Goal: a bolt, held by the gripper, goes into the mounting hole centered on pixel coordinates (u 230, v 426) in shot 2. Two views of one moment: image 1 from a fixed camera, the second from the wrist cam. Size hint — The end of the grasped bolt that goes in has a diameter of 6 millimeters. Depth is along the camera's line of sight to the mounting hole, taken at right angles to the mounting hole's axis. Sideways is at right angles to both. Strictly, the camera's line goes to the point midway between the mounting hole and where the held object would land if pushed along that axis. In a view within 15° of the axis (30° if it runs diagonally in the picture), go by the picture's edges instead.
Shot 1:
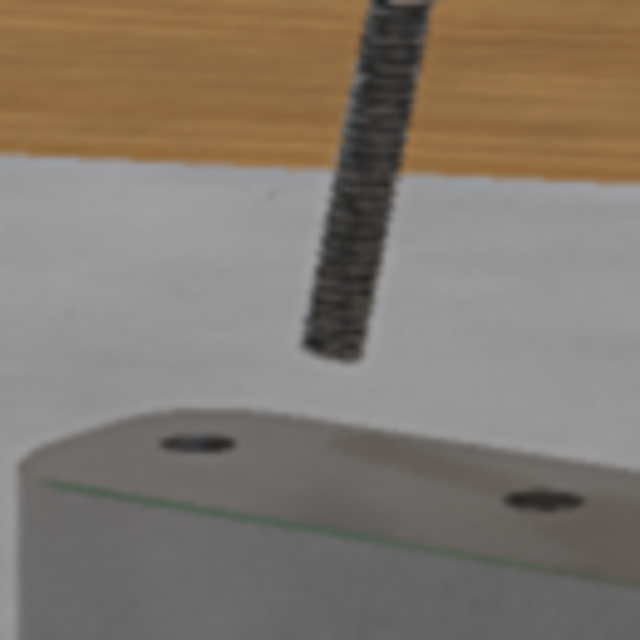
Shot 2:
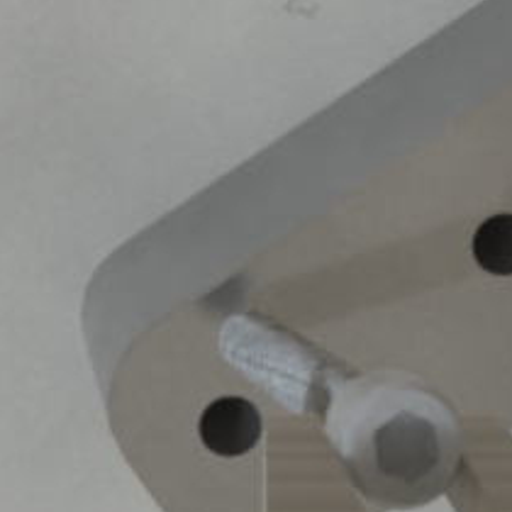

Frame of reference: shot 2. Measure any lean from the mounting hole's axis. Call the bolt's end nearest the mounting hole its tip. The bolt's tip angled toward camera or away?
away
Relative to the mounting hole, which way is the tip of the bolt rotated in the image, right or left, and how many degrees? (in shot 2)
Left, 8 degrees
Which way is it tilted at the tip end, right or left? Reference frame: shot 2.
left
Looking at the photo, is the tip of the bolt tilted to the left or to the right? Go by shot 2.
To the left.
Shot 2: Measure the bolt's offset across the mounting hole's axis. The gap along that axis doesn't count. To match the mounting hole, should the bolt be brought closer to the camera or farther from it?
Farther
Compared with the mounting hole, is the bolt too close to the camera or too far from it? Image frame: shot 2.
Too close
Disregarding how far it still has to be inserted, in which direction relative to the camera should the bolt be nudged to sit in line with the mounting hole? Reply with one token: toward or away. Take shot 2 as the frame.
away
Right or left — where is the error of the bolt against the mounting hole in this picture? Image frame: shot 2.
Right
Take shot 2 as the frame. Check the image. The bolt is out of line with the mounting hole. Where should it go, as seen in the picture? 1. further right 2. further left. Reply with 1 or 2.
2
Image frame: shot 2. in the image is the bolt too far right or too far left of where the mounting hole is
too far right
